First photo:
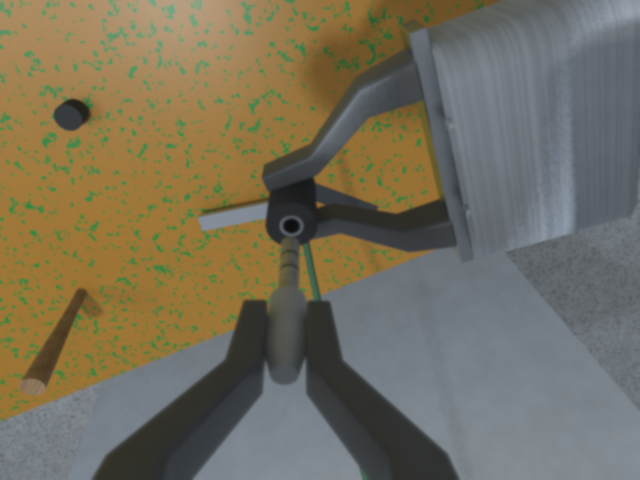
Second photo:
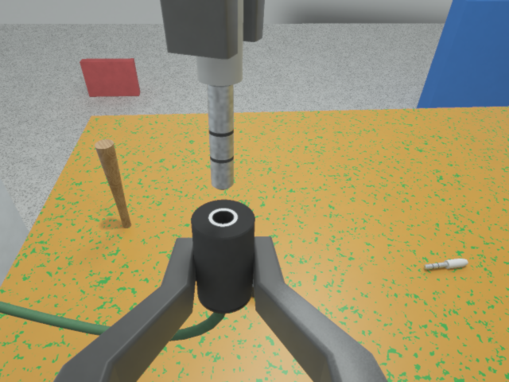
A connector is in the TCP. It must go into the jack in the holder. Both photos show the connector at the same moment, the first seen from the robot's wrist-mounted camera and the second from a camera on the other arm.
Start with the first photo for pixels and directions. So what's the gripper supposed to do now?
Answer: It's lined up and straight, so push it straight in.
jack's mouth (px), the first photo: [291, 226]
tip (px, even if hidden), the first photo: [290, 242]
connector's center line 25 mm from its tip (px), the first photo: [288, 289]
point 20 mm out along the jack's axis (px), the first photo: [290, 257]
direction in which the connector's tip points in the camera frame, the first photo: [-0.03, -0.54, 0.84]
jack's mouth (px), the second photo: [223, 217]
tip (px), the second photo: [222, 185]
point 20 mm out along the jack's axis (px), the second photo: [221, 158]
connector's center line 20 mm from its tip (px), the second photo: [221, 118]
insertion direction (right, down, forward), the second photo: [-0.03, 0.83, 0.56]
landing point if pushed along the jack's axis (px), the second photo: [223, 217]
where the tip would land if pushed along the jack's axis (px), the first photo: [291, 226]
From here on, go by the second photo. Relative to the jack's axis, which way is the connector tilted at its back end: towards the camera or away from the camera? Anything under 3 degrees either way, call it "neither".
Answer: neither
